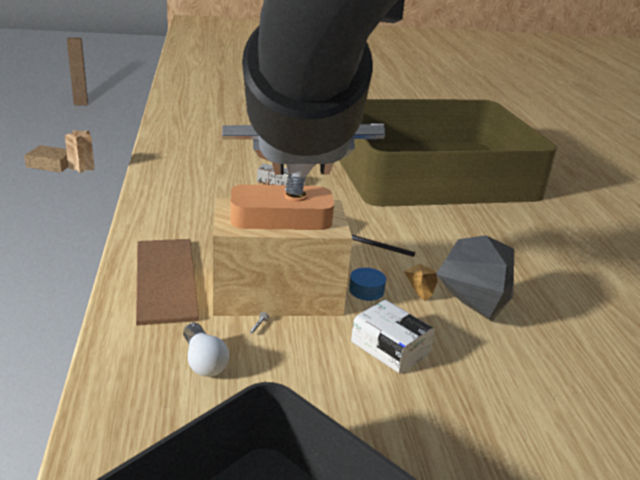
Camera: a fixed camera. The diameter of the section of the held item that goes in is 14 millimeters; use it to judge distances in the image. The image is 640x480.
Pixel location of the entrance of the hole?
[296, 193]
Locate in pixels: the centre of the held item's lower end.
[293, 191]
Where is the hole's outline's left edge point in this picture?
[286, 192]
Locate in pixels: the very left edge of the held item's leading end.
[284, 190]
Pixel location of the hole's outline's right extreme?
[306, 194]
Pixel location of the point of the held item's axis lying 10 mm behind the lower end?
[296, 179]
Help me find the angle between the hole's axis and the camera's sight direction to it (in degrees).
64
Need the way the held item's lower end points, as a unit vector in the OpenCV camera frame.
[-0.21, 0.90, 0.37]
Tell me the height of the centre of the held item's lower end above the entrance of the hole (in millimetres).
1
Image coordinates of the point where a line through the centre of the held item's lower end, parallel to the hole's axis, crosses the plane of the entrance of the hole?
[293, 193]
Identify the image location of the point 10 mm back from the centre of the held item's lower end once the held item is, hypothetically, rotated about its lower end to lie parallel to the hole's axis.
[294, 179]
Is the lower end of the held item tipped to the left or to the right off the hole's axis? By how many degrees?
8° left
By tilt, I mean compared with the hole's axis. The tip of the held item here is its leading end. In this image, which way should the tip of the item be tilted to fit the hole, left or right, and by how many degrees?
Right, 8 degrees
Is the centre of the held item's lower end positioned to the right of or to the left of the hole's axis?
left
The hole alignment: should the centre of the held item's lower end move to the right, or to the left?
right
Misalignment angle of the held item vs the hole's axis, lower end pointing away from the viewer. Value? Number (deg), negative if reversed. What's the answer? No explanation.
-7
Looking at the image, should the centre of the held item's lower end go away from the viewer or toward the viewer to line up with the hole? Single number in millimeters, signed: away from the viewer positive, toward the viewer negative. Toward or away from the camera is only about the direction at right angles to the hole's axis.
0
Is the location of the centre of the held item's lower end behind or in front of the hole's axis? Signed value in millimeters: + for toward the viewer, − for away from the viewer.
0
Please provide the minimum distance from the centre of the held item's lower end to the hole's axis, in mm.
2
